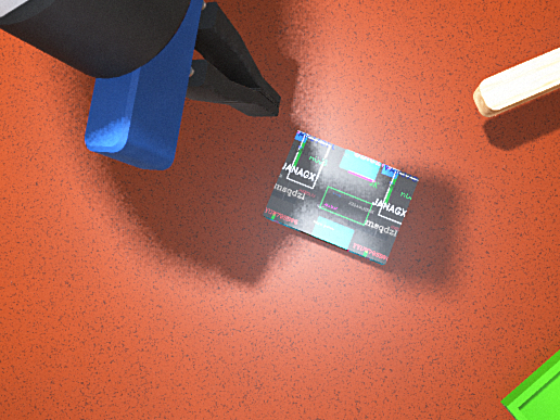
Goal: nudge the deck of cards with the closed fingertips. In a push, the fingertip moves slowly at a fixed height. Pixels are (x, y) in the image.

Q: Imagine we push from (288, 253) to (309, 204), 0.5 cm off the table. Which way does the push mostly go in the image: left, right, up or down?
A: up

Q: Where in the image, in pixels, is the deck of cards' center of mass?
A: (341, 198)

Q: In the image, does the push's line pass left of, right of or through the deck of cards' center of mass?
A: Left of it

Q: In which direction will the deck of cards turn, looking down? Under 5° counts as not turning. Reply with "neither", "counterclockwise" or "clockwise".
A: clockwise
